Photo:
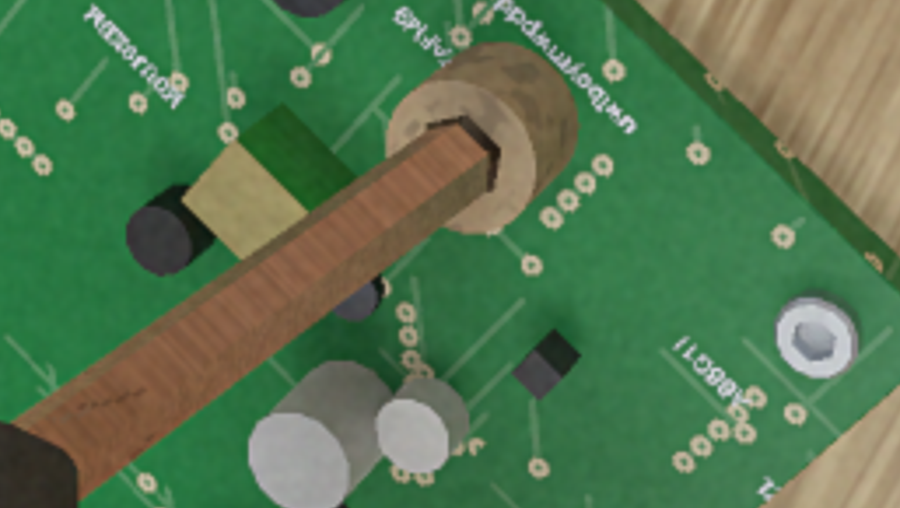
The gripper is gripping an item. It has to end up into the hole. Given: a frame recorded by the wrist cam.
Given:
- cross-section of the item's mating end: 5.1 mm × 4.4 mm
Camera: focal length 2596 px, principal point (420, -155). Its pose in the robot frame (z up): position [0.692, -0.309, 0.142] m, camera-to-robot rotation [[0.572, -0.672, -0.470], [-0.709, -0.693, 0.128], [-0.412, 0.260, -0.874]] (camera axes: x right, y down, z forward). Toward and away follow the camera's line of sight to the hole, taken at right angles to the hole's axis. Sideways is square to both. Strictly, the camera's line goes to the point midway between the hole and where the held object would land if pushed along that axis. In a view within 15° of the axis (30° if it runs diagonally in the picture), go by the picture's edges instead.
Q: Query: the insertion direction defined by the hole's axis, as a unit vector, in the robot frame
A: [0.00, 0.00, -1.00]

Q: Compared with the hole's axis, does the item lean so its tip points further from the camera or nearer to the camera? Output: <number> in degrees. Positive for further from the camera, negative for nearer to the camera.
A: -9.5

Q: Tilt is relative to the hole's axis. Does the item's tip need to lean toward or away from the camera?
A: It needs to lean away from the camera.

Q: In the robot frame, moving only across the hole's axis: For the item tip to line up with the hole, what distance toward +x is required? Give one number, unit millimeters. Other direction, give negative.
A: -1.2

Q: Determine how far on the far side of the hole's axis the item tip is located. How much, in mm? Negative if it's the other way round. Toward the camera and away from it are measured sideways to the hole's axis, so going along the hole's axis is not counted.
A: -1.2

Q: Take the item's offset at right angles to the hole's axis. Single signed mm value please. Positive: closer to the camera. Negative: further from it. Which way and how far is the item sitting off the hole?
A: 1.2

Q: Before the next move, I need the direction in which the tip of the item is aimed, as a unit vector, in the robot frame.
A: [0.16, -0.08, -0.98]

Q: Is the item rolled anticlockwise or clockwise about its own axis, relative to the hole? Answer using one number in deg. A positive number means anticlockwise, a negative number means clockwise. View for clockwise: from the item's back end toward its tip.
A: 4.2

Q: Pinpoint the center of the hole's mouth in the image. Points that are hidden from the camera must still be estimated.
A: (460, 157)

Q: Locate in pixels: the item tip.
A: (458, 159)

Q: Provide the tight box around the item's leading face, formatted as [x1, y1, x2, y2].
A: [426, 122, 490, 196]

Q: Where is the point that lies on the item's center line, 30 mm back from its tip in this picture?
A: (129, 399)

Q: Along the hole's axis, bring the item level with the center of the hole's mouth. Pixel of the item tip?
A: (473, 145)
